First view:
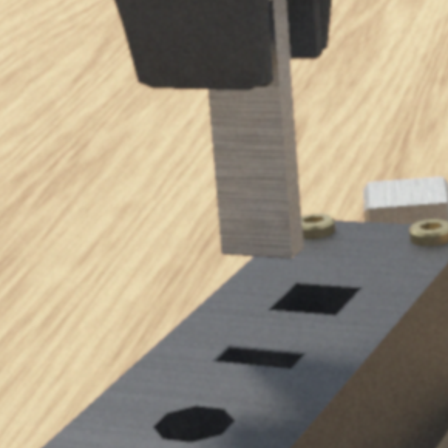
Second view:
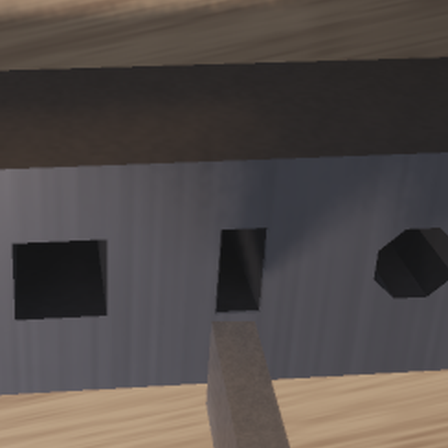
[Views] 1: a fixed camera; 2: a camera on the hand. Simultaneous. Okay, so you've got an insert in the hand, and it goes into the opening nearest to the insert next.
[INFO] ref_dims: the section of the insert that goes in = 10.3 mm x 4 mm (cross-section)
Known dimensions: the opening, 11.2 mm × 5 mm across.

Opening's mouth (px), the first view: (259, 356)
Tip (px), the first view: (262, 252)
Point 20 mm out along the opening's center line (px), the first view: (244, 216)
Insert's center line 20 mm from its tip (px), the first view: (251, 106)
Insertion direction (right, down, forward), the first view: [0.11, 0.94, 0.32]
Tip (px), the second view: (229, 361)
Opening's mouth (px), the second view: (241, 272)
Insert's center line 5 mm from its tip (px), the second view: (238, 403)
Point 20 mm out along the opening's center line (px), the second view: (296, 416)
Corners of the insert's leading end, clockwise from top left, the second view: (211, 319), (254, 319), (246, 402), (205, 402)
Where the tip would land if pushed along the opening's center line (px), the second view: (202, 273)
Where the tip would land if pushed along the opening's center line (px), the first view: (272, 343)
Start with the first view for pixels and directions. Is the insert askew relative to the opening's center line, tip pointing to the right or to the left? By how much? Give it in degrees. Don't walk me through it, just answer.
Left, 1.4°
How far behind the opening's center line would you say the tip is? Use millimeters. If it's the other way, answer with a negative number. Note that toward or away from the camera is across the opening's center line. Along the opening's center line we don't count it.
4
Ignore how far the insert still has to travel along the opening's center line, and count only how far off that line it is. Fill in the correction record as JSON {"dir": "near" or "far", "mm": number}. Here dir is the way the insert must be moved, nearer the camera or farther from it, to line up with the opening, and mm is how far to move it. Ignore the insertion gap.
{"dir": "near", "mm": 4}
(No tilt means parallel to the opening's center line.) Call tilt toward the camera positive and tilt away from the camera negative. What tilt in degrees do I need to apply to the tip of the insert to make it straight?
-3.4°
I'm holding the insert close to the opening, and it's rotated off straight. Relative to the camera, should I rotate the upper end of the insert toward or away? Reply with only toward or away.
toward
